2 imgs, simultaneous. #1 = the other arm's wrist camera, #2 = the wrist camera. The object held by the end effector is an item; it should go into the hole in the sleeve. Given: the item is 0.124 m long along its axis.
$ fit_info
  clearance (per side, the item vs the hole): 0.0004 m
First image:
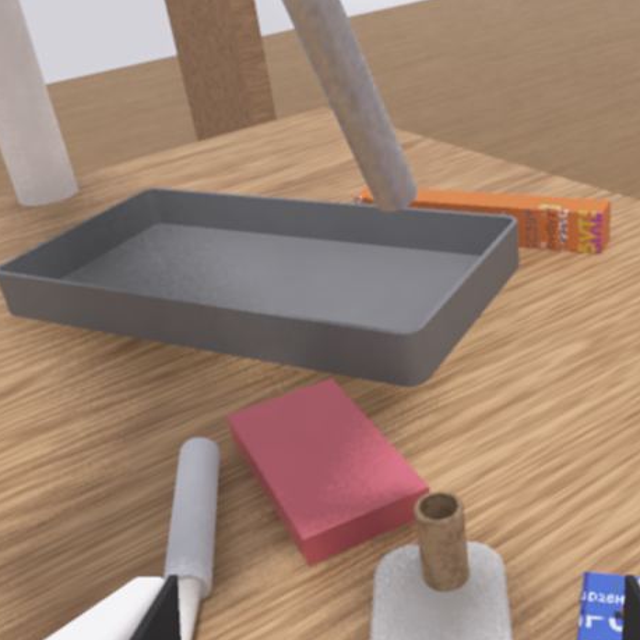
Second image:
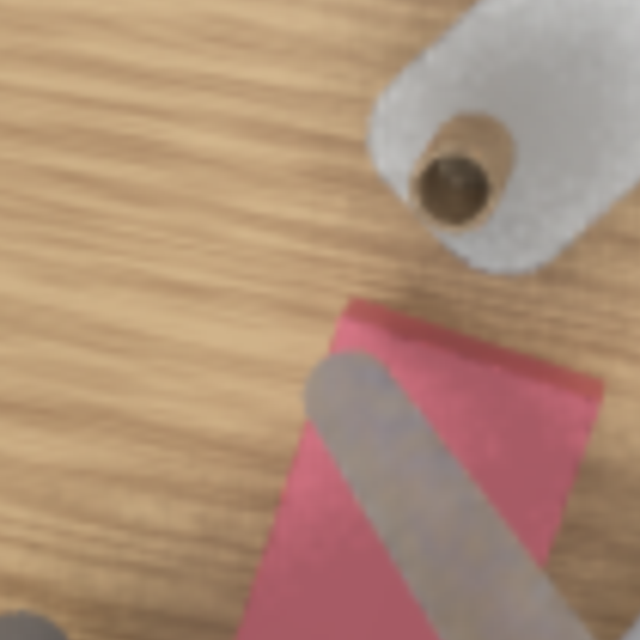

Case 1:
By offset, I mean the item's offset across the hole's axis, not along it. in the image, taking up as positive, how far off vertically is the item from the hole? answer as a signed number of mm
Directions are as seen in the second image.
-3 mm
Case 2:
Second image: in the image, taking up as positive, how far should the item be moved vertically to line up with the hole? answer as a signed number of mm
+3 mm
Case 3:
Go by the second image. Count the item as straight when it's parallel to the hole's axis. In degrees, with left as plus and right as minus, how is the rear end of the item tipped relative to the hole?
-20°
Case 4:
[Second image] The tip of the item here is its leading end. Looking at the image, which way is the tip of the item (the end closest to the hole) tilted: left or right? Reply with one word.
left
